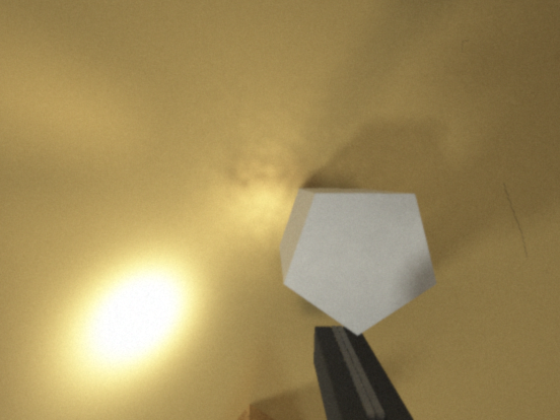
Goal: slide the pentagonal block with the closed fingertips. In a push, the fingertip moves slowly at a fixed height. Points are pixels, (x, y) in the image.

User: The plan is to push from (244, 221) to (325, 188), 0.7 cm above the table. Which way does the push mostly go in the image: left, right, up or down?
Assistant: right

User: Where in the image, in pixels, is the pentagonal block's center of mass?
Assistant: (341, 242)

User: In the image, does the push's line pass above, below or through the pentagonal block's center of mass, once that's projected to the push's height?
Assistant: Above it

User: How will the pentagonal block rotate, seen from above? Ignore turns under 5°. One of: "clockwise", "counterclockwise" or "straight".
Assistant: clockwise
